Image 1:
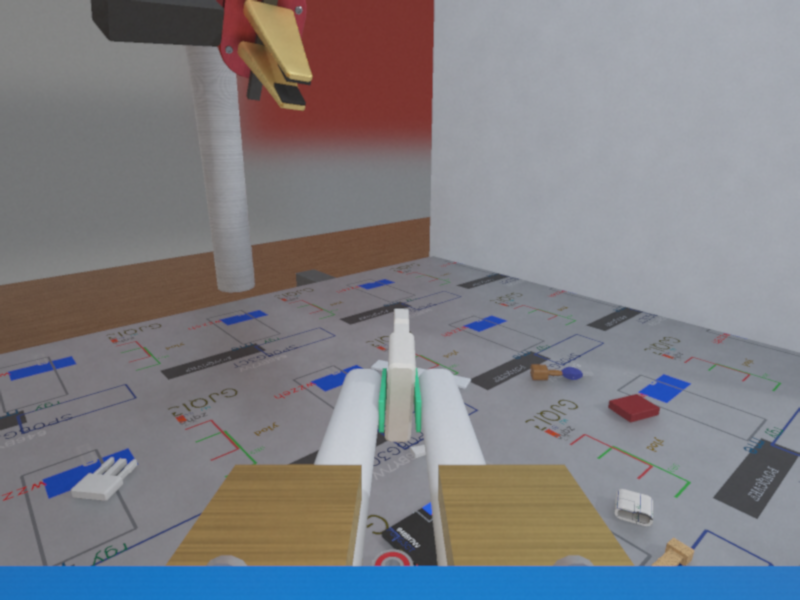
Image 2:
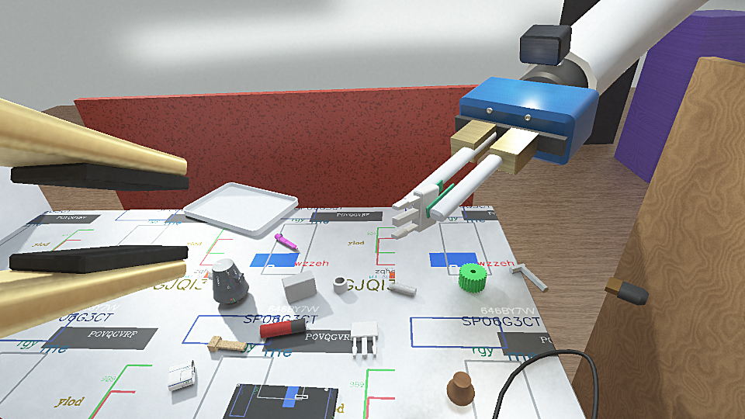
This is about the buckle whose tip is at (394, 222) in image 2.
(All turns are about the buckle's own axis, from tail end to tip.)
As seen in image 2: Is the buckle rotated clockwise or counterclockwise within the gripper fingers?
Counterclockwise
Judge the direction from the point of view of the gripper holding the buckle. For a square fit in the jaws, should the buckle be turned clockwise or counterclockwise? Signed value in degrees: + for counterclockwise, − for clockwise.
+3
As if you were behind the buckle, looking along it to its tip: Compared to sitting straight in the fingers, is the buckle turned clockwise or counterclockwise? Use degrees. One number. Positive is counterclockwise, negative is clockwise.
-3
